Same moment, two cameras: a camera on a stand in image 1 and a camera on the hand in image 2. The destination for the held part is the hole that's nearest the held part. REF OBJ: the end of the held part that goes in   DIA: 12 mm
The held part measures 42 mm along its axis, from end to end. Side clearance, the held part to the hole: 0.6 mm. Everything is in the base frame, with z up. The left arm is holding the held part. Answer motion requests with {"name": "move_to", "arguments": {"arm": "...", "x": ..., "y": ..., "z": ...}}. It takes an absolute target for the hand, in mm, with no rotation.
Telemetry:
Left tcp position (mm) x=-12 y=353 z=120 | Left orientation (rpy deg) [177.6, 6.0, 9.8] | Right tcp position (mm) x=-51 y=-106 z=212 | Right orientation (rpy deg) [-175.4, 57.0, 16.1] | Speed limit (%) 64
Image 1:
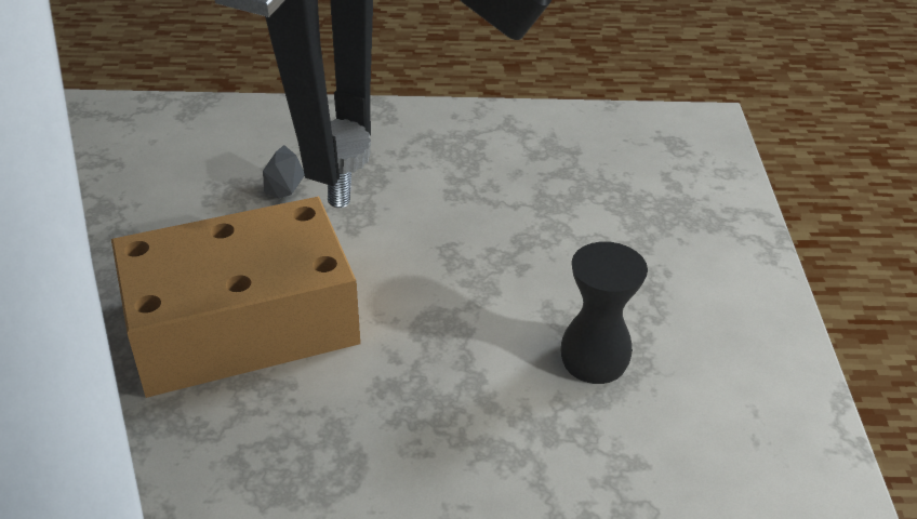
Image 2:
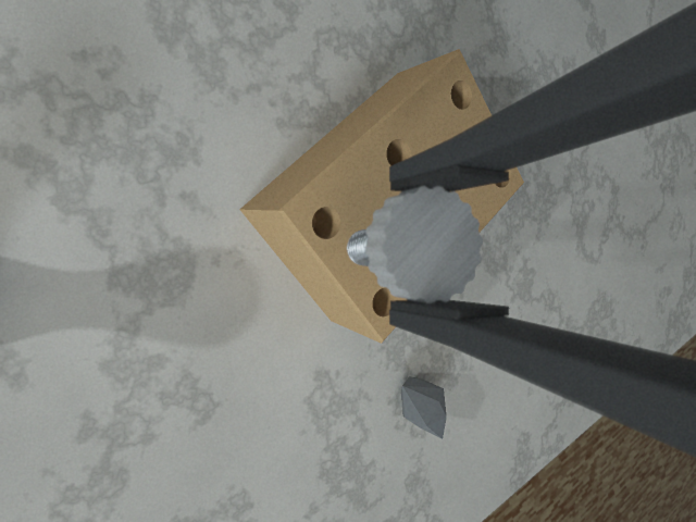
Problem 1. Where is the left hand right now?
x=-12 y=353 z=120
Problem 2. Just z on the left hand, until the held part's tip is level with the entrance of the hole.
{"name": "move_to", "arguments": {"arm": "left", "x": -12, "y": 353, "z": 80}}
